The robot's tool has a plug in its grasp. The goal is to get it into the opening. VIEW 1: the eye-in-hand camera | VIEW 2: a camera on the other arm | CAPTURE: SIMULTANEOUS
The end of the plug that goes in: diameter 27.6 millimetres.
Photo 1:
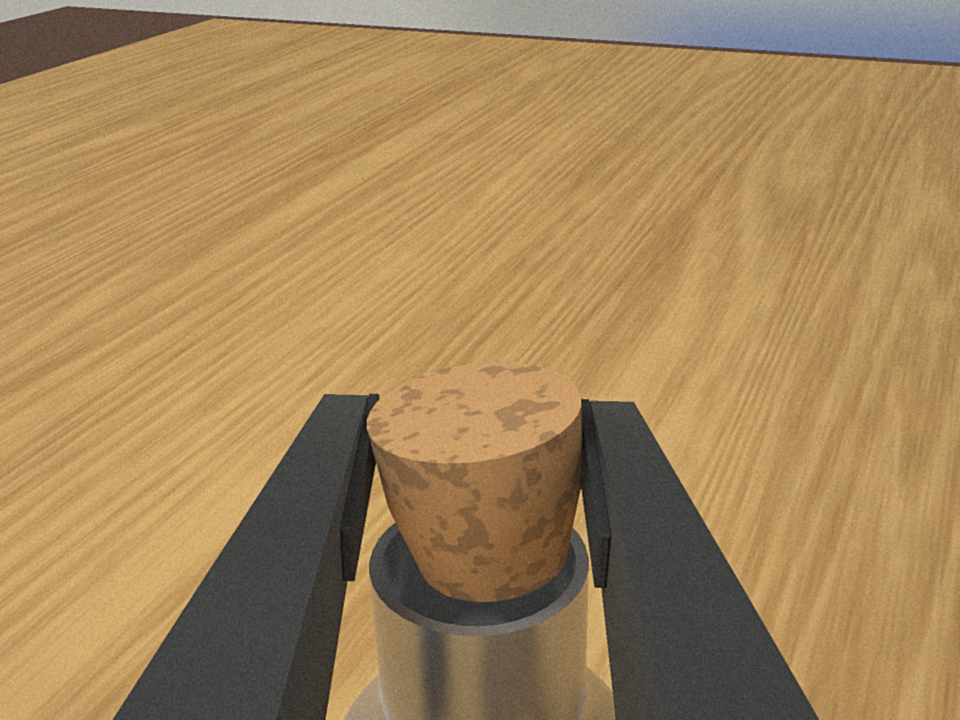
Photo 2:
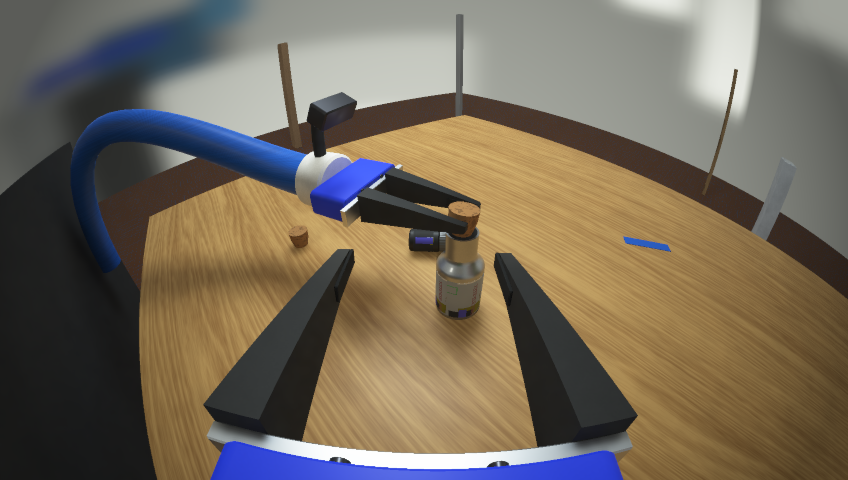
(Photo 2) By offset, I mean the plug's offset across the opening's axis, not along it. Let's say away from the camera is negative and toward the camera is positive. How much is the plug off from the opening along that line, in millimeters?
+1.8 mm
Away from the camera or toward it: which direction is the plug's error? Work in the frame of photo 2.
Toward the camera.
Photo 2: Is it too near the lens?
Yes
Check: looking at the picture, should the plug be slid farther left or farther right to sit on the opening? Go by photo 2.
Farther right
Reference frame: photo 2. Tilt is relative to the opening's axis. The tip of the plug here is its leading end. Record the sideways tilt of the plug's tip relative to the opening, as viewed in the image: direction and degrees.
Left, 5.2°
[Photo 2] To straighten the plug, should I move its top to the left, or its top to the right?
Top to the left
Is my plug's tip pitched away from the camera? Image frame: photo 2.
No.
